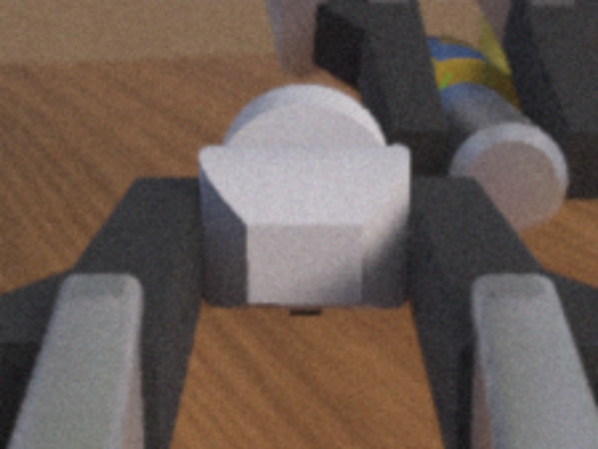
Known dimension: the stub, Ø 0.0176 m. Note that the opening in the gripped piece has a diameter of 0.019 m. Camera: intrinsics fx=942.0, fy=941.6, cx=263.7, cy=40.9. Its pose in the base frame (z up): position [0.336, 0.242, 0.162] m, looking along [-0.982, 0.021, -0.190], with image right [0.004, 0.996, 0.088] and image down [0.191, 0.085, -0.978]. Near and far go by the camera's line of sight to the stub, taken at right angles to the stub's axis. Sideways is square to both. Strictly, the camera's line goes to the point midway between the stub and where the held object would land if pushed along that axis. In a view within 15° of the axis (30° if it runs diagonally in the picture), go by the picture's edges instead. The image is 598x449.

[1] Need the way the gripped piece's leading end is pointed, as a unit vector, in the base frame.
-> [-1.00, 0.04, 0.02]
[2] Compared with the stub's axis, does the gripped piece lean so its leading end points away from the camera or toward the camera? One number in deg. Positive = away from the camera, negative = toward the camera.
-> -1.2
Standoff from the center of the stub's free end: 3.3 mm
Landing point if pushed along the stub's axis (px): (302,158)
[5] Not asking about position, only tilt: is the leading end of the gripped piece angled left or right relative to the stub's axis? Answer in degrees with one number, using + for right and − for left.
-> 3.6
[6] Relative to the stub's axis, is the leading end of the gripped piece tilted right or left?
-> Right
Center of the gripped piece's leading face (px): (303,164)
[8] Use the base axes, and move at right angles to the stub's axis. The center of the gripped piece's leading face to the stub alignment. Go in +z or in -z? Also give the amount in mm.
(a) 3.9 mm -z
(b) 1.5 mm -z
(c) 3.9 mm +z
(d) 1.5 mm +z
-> b
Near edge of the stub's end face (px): (490,145)
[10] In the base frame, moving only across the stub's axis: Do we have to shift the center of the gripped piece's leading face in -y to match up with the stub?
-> No
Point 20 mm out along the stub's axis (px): (554,236)
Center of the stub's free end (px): (511,185)
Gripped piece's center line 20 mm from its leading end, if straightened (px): (312,213)
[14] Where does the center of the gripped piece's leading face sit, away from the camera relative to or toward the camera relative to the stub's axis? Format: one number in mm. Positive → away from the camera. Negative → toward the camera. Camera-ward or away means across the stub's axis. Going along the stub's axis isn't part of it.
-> -18.0
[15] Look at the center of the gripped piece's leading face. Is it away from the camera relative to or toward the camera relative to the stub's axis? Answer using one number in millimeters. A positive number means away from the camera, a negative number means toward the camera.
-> -18.0
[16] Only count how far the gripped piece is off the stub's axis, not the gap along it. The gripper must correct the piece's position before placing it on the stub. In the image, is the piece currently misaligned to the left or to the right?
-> To the left
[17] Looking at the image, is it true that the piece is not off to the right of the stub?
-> Yes
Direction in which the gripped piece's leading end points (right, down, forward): [0.04, -0.21, 0.98]
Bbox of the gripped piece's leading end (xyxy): [221, 84, 387, 242]
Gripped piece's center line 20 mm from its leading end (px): (304,220)
